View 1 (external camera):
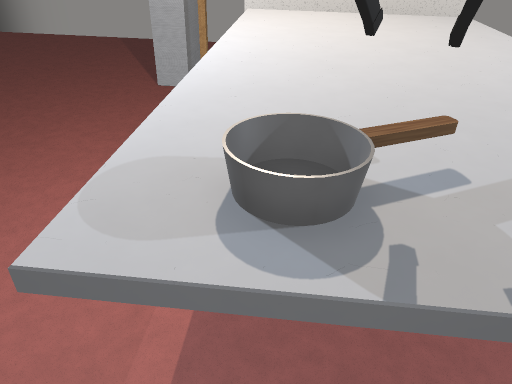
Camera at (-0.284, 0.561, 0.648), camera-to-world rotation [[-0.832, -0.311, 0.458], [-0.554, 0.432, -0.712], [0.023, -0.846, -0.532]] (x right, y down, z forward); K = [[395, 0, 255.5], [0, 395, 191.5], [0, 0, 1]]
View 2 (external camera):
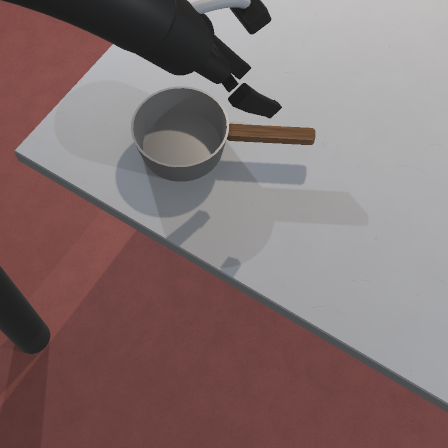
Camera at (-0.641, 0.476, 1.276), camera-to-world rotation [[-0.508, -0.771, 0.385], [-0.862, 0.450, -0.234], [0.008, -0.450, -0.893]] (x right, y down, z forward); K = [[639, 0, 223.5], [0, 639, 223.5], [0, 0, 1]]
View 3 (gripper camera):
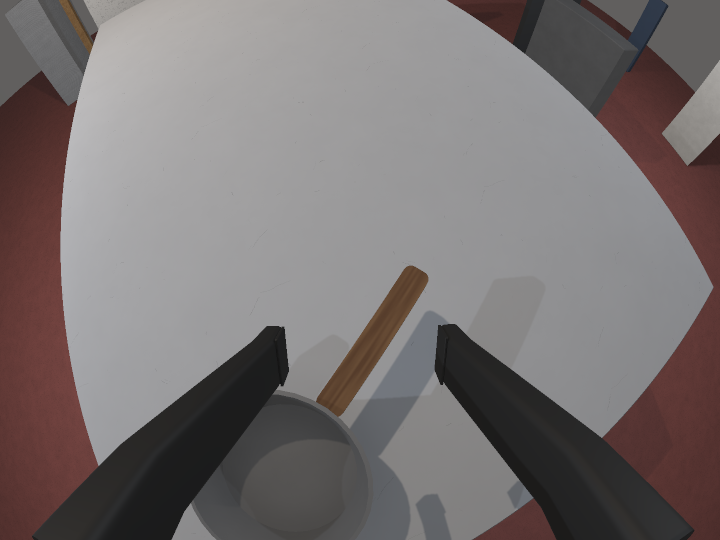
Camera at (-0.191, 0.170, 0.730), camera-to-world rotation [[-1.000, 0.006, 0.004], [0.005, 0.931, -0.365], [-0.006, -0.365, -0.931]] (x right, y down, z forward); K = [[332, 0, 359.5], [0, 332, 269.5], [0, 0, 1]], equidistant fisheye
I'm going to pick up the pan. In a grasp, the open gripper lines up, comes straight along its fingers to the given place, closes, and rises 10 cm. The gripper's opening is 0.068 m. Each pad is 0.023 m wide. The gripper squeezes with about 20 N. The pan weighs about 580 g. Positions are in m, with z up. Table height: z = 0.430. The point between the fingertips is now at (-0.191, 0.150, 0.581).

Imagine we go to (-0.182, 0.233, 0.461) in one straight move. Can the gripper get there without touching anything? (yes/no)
yes
